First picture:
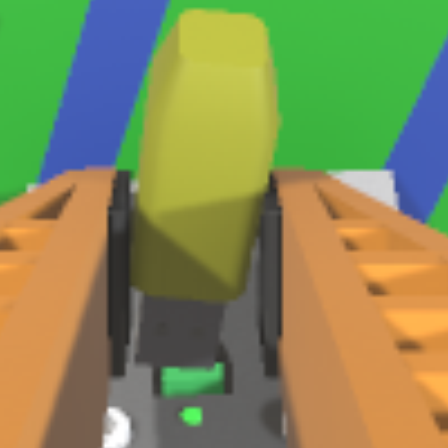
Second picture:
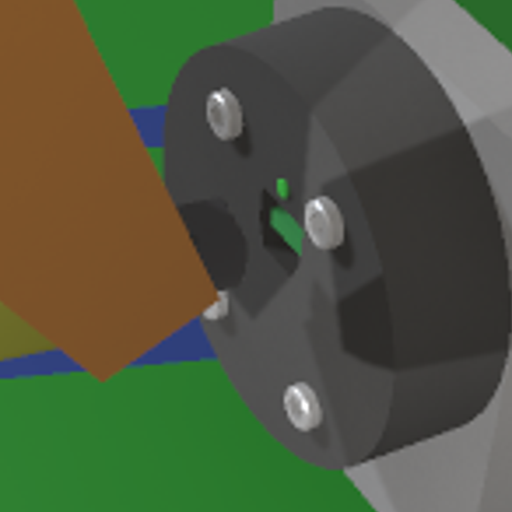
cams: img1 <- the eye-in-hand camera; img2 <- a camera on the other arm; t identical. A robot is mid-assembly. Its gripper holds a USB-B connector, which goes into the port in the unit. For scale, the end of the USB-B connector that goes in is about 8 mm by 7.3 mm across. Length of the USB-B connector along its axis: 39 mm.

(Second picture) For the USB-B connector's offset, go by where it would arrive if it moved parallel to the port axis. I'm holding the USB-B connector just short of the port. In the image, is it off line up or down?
up

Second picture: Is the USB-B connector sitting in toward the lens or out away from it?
in

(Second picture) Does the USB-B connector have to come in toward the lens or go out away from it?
out

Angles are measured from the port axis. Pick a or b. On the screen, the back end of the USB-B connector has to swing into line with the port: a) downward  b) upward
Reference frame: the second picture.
a

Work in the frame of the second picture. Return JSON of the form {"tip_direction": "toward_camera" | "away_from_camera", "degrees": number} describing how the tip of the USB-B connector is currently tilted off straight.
{"tip_direction": "toward_camera", "degrees": 7}

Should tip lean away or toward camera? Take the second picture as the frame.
away

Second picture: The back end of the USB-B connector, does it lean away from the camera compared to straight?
Yes
